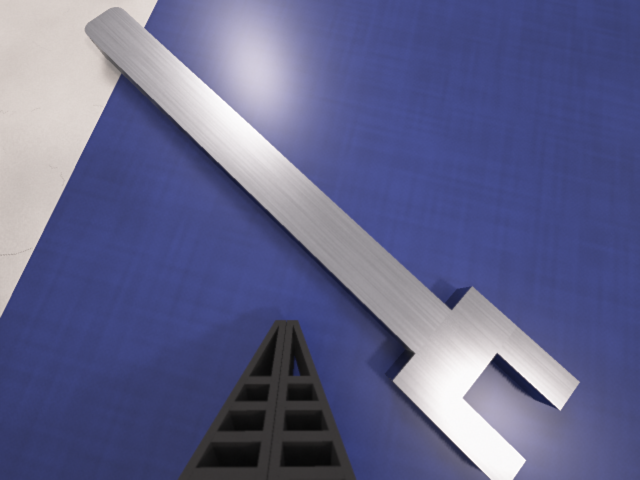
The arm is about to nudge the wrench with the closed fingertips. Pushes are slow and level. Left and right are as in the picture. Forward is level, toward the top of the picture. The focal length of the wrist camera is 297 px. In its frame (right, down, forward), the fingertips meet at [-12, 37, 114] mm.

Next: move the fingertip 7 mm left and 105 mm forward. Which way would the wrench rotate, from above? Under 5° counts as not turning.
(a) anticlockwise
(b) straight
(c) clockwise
c

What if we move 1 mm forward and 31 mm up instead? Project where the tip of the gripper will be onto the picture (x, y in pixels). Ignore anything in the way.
[278, 341]

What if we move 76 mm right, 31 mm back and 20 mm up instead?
[533, 448]

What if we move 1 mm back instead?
[287, 338]

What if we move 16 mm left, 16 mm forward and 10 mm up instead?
[241, 292]

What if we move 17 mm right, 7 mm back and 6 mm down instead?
[331, 352]

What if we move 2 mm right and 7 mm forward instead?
[292, 316]

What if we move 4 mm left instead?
[278, 335]
